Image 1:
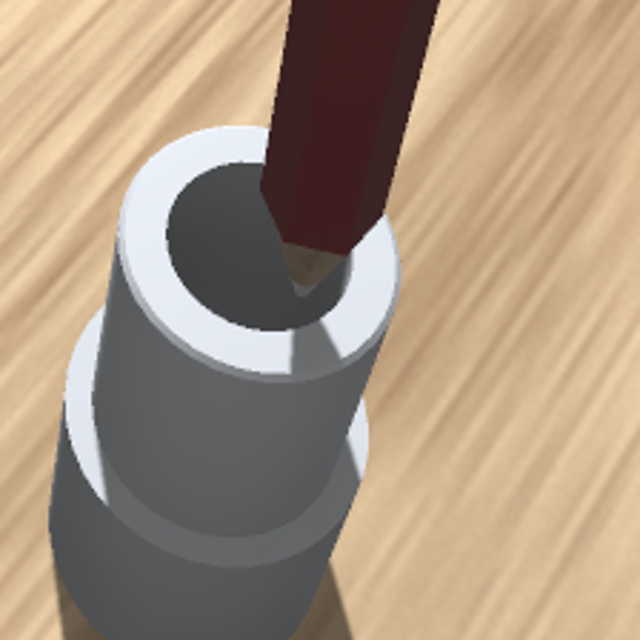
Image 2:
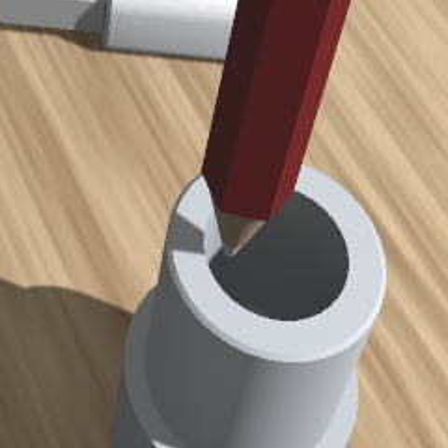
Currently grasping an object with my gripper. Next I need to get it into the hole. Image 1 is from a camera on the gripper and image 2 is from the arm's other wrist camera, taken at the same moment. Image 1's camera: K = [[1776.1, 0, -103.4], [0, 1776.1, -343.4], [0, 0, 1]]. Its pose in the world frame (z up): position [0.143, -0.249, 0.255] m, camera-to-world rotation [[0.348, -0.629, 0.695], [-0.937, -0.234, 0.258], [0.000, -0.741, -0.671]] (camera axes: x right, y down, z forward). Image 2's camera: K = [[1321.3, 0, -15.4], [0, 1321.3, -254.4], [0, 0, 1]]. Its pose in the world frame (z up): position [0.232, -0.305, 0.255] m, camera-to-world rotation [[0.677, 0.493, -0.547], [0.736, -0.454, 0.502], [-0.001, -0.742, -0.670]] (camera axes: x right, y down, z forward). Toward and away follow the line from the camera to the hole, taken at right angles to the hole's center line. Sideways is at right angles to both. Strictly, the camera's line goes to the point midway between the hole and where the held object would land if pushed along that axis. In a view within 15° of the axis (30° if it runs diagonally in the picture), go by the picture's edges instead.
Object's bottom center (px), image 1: [301, 291]
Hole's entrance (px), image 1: [259, 243]
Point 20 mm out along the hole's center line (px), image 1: [306, 63]
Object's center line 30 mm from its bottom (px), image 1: [363, 6]
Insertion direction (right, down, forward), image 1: [0.00, 0.74, 0.67]
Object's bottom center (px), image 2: [228, 252]
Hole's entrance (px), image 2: [275, 249]
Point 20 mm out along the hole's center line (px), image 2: [315, 118]
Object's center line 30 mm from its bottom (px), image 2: [286, 26]
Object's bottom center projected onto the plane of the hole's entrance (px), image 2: [228, 253]
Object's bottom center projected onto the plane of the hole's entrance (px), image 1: [300, 293]
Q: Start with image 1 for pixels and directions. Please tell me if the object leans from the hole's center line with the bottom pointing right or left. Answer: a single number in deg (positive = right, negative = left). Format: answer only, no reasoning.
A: 2
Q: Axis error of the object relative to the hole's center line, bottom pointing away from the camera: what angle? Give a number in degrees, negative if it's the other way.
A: 1
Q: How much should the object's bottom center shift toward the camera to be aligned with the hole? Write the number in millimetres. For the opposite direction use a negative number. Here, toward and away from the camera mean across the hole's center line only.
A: -2.3
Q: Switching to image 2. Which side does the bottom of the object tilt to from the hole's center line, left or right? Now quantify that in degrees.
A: 0 deg
